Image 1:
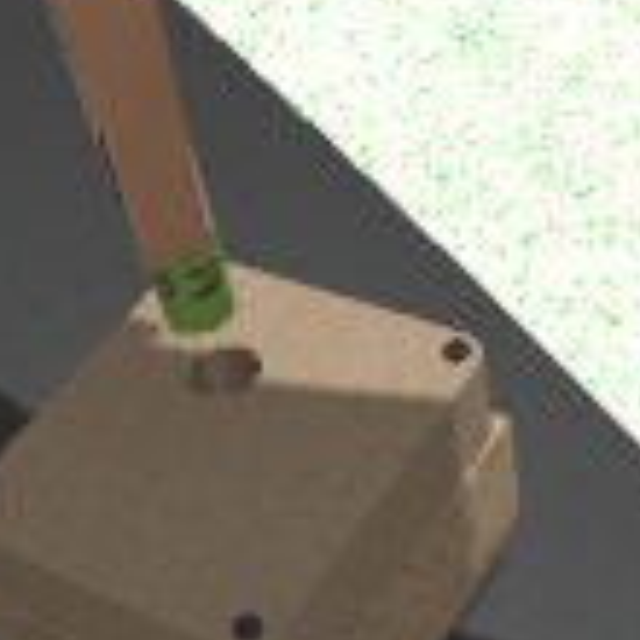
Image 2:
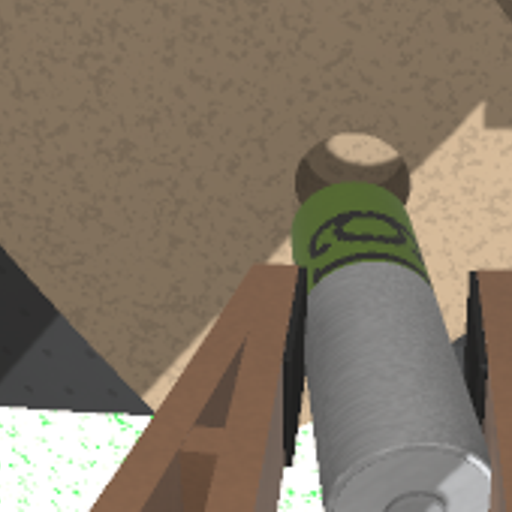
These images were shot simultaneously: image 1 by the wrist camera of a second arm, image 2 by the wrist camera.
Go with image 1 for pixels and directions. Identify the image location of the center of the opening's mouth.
(224,370)

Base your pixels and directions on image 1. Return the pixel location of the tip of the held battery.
(201,314)

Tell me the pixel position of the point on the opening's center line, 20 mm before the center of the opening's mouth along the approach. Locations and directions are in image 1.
(203,298)

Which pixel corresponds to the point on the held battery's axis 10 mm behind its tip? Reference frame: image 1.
(189,273)

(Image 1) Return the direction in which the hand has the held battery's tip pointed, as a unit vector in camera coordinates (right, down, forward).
[0.25, 0.76, 0.60]

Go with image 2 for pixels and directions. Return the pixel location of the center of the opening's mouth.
(352,185)

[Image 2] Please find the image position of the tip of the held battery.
(351,232)

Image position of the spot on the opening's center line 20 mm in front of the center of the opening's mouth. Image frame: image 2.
(349,257)

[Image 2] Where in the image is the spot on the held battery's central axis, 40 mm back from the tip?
(397,438)

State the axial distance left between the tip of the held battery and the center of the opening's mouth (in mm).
16 mm

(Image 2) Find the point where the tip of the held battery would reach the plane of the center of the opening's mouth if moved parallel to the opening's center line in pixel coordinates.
(353,176)

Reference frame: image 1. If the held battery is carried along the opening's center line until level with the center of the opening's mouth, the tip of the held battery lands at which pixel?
(218,372)

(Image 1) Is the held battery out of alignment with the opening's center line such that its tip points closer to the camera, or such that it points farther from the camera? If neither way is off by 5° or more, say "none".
Closer

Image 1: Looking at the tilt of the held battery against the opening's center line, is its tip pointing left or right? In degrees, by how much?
Right, 0.4°
